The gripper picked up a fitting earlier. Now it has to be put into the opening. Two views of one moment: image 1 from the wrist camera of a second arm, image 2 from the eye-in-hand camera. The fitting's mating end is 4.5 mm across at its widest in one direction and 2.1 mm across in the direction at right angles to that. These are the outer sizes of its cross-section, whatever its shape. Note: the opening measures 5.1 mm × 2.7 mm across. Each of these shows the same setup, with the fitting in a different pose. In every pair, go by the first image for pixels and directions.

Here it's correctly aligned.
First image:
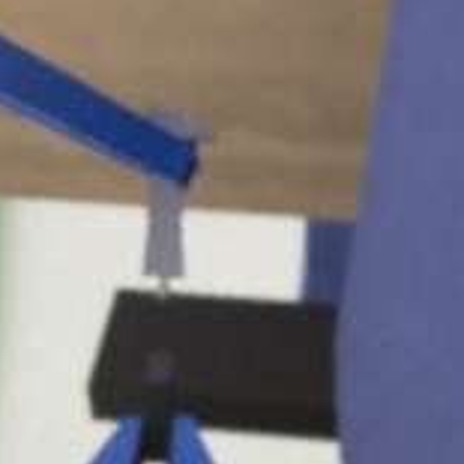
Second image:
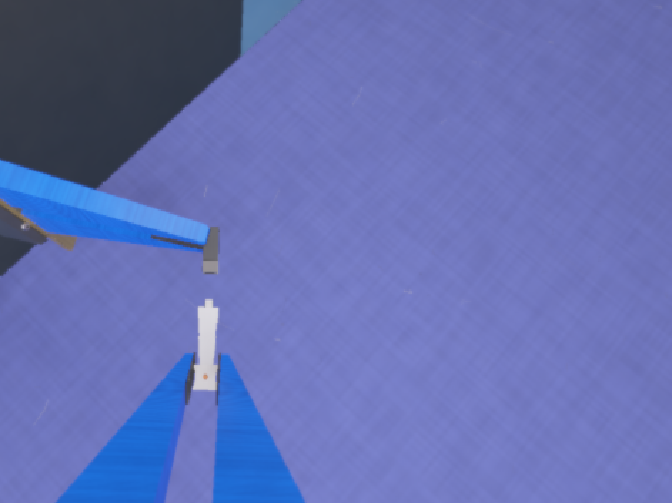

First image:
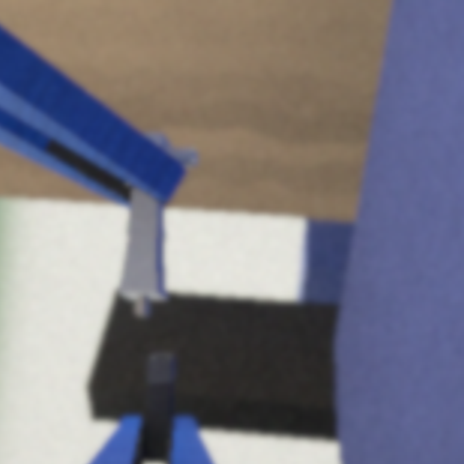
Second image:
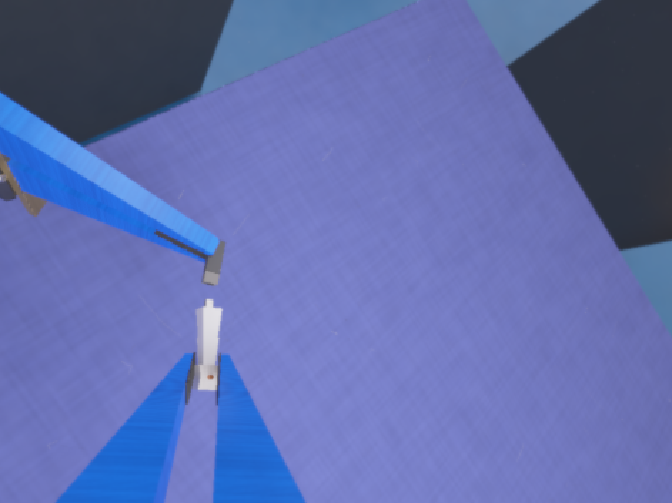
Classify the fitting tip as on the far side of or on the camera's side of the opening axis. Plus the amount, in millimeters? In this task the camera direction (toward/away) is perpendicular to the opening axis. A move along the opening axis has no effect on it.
Far side, 1 mm
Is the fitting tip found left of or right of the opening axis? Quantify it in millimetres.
Left, 5 mm
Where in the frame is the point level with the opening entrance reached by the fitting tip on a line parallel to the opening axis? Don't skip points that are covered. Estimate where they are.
(141, 355)
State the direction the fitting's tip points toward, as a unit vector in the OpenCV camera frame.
[-0.03, 0.98, -0.18]
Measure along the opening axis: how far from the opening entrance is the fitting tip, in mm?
9 mm

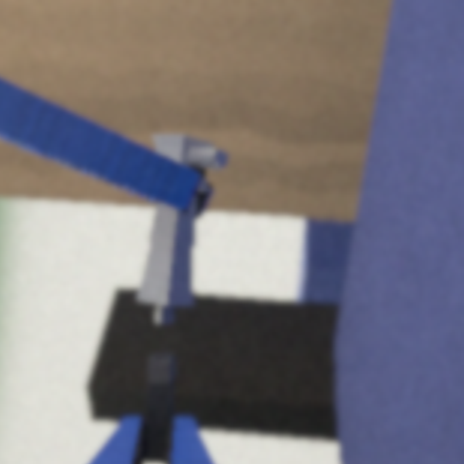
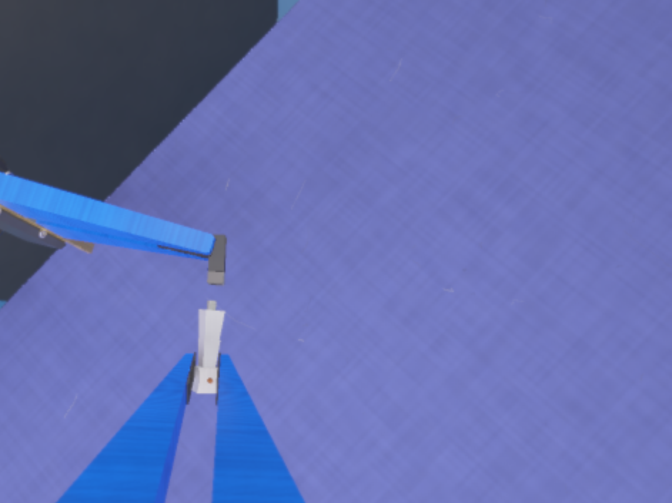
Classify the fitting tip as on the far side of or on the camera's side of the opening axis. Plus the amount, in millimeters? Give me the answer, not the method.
Camera's side, 1 mm
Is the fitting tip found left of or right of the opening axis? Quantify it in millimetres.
0 mm
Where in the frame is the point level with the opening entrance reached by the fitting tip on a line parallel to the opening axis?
(162, 357)
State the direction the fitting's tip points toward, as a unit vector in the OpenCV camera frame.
[-0.12, 0.99, 0.03]
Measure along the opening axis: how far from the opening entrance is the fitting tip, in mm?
8 mm

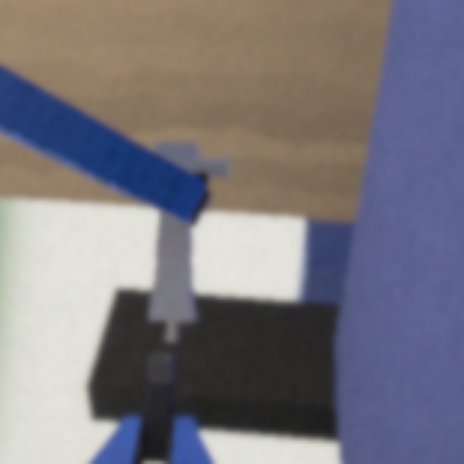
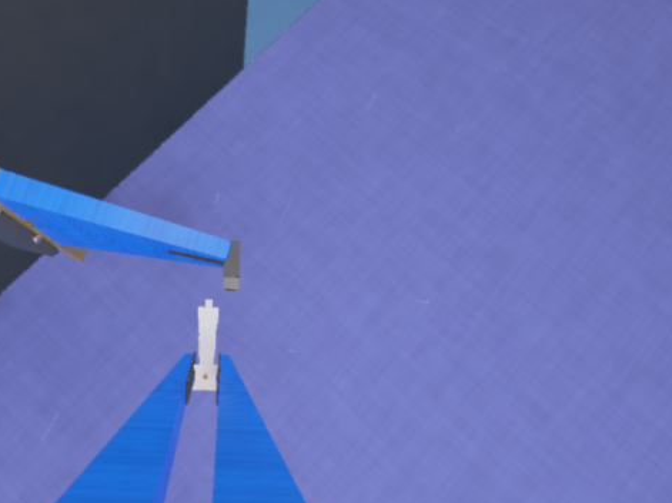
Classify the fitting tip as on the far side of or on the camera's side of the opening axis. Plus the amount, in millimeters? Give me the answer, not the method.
Camera's side, 11 mm
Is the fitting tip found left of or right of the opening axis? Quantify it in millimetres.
Right, 2 mm
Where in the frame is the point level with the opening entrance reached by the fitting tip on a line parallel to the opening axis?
(171, 361)
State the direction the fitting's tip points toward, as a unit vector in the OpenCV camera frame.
[-0.02, 1.00, -0.02]
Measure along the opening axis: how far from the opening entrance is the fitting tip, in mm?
4 mm

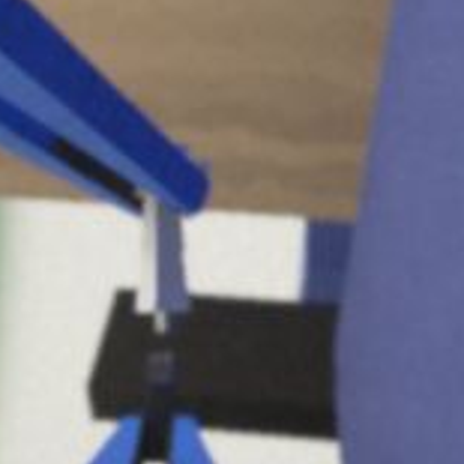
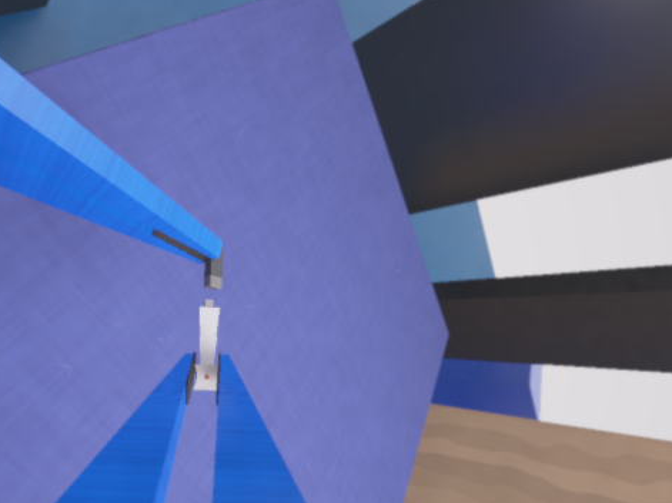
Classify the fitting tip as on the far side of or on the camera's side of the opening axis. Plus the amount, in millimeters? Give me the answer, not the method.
Camera's side, 2 mm
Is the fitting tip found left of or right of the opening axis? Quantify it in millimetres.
0 mm
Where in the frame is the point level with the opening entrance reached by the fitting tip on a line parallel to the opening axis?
(162, 357)
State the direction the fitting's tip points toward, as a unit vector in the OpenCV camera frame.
[0.01, 1.00, -0.01]
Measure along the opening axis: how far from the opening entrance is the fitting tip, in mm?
6 mm

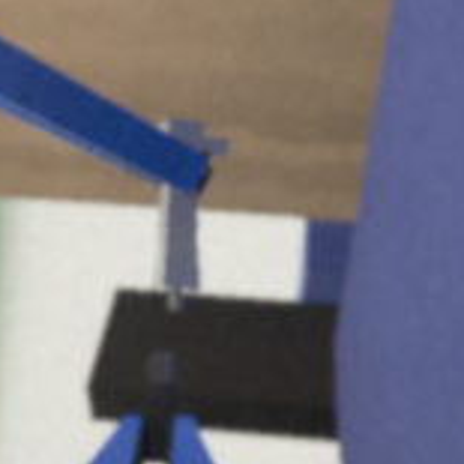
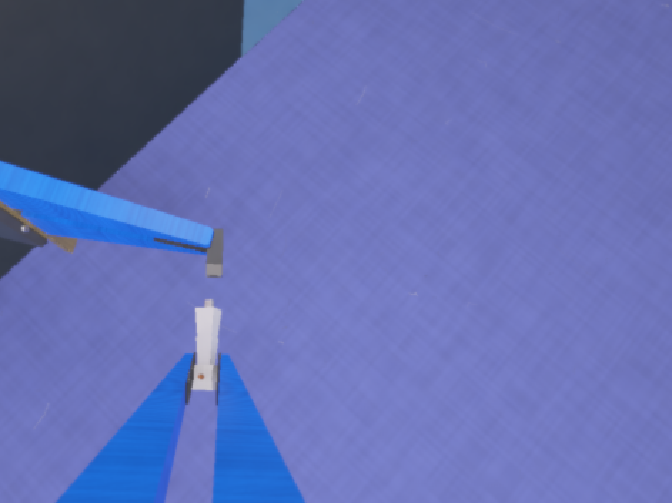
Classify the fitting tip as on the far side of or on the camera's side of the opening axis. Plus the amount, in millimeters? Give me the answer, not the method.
Camera's side, 3 mm
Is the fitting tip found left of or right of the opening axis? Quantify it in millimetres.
Right, 3 mm
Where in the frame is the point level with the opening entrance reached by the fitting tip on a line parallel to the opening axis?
(174, 357)
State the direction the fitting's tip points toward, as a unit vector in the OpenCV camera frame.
[-0.02, 1.00, -0.02]
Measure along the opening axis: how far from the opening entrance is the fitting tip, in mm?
11 mm
